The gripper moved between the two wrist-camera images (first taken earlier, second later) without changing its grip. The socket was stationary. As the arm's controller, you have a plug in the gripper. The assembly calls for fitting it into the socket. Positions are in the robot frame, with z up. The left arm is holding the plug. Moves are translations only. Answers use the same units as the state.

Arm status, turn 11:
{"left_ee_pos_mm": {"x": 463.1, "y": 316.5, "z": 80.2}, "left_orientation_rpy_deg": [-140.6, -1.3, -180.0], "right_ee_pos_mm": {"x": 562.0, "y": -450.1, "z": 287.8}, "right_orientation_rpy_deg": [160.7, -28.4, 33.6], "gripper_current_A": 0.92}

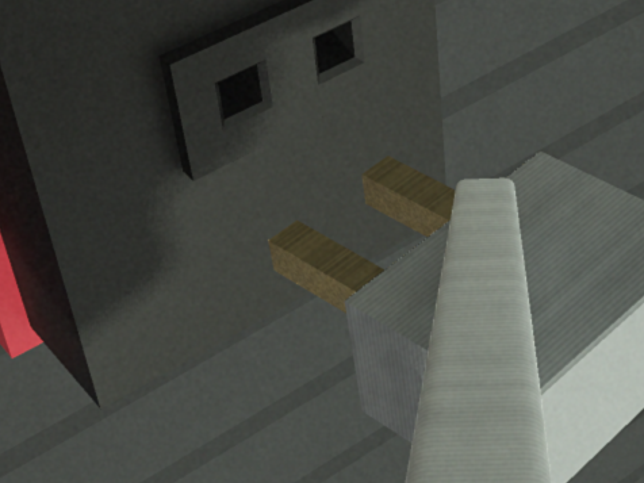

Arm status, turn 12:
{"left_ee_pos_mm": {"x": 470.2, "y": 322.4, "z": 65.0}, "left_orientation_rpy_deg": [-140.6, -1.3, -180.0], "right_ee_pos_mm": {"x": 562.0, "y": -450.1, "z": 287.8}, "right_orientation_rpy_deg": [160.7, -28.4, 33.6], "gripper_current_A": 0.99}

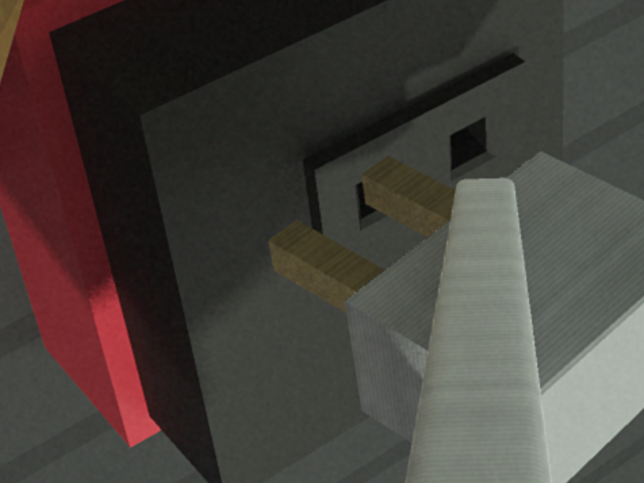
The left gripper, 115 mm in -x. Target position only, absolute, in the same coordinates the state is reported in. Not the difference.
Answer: {"x": 355.2, "y": 322.4, "z": 65.0}
